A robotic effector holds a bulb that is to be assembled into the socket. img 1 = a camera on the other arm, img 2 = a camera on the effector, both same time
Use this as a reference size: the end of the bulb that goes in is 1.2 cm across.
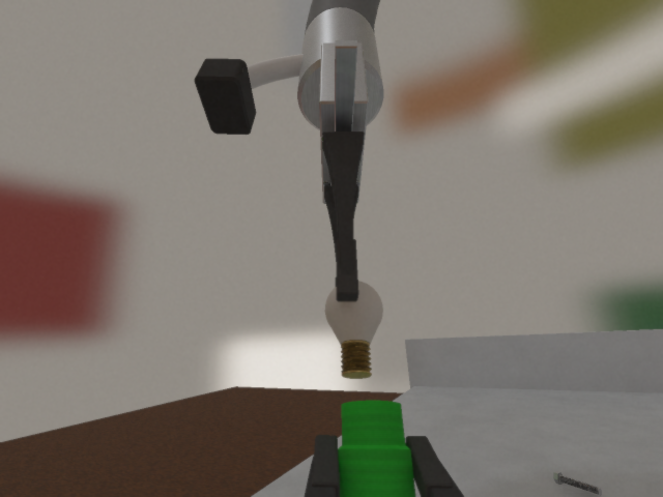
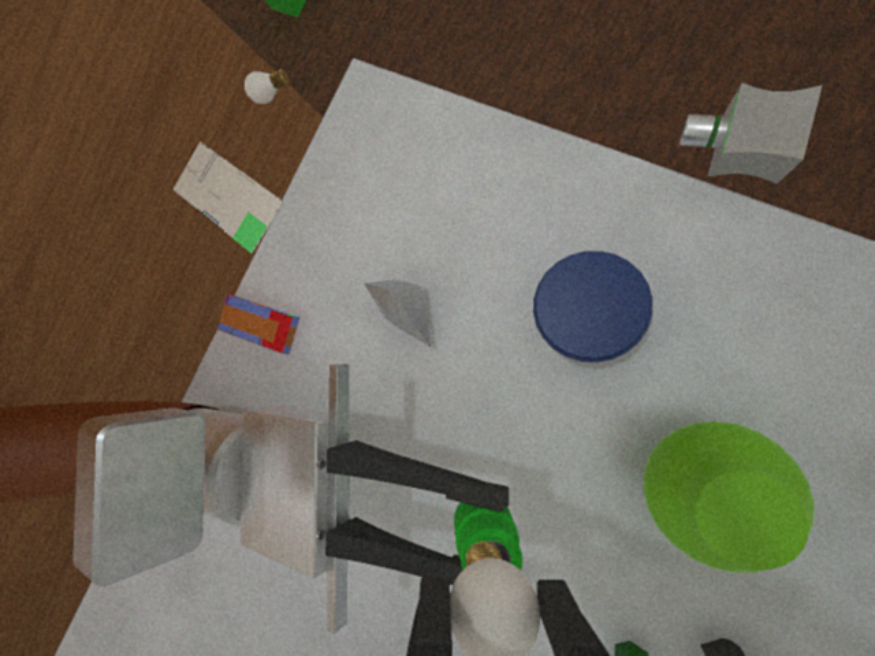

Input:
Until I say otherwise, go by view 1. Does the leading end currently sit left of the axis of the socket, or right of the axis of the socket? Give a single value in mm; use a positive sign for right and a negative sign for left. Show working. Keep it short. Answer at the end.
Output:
Leading end at (356, 376), socket at (371, 404)
Gap along the axis ≈ 9.2 mm
Pushed straight in, it lands at (357, 403)
Its miss has a component of 13.3 px left
Scale that way ≈ 2.74 px/mm
Offset = 13.3 / 2.74 = 4.9 mm
Final answer: -4.9
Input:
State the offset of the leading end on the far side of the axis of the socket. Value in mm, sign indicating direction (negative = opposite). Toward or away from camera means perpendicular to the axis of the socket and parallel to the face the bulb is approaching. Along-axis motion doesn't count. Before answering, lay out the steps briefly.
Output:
View 1: leading end at (356, 376), socket at (371, 404)
View 2: leading end at (483, 558), socket at (491, 559)
Let g be the gap along the axis, d the offset away from view 1's camera, and s the offset to the right in view 1
s ≈ -4.8 mm
In view 1 it looks 9.7 mm out along the axis: 0.99 g - 0.13 d = 9.7
In view 2 it looks -2.7 mm across the axis (right is positive): 0.94 d - 0.33 s = -2.7
Solving: g = 9.2 mm, d = -4.6 mm
Final answer: -4.6
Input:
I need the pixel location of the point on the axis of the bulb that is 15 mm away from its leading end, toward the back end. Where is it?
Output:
(354, 336)
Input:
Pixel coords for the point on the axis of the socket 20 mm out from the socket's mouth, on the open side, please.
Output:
(367, 350)
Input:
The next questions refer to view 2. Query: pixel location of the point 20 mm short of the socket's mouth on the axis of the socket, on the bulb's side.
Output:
(500, 594)
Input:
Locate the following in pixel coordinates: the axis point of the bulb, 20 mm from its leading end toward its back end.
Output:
(490, 595)
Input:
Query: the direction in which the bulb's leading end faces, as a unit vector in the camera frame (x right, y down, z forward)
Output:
[0.01, 0.03, 1.00]
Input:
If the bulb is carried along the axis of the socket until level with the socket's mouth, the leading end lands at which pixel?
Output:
(480, 544)
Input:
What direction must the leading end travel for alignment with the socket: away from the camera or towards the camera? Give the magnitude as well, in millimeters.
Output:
6.0 mm away
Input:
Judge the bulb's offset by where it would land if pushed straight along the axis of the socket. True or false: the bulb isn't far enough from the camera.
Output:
True
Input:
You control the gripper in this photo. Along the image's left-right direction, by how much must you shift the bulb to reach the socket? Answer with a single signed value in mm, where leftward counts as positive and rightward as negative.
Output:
-2.8 mm
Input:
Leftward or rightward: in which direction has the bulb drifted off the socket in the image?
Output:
Leftward
